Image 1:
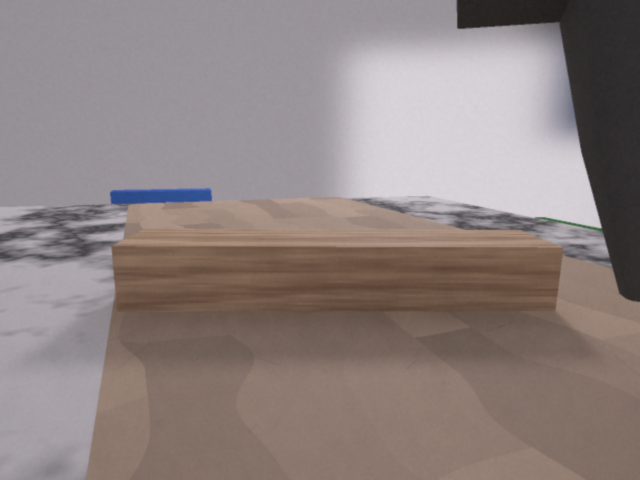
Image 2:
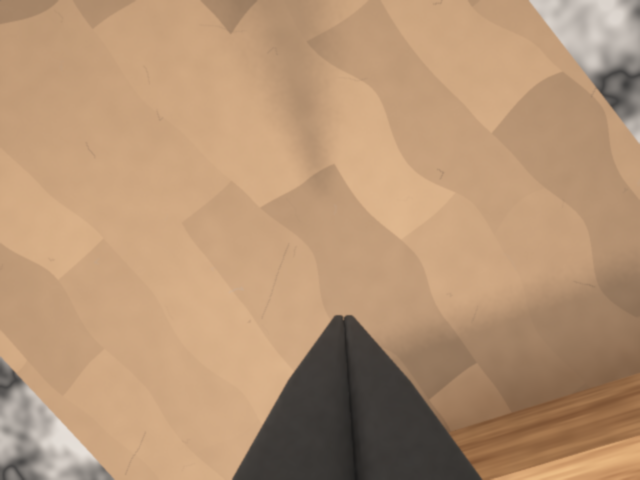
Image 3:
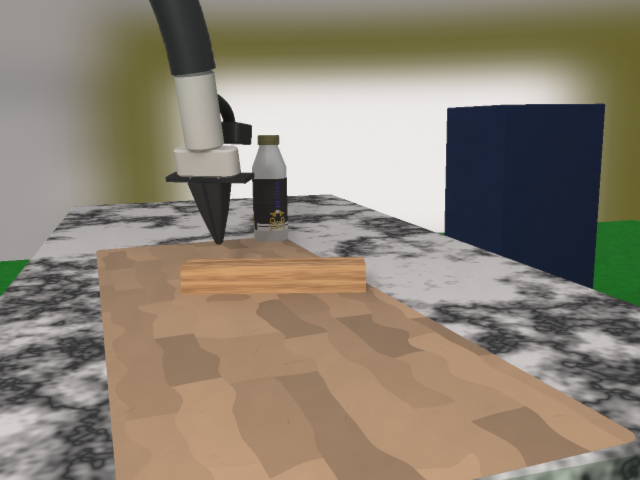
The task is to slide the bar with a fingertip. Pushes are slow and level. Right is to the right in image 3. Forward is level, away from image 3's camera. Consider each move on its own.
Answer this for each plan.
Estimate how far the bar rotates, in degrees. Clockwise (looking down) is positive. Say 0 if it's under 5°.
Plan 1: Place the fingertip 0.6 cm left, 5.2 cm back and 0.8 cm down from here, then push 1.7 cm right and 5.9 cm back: -26
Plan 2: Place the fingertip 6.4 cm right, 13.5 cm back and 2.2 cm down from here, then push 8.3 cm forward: 30
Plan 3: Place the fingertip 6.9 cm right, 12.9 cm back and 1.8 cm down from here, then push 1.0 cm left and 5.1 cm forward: 20
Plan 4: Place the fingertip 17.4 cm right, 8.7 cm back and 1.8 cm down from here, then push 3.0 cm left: 0
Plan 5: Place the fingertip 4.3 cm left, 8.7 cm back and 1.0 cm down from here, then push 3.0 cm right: 0
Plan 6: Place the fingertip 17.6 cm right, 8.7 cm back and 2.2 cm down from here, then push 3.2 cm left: 0
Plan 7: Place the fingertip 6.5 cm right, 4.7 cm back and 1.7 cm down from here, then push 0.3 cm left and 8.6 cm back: -25
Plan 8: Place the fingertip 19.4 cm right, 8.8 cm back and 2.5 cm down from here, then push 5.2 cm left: 0
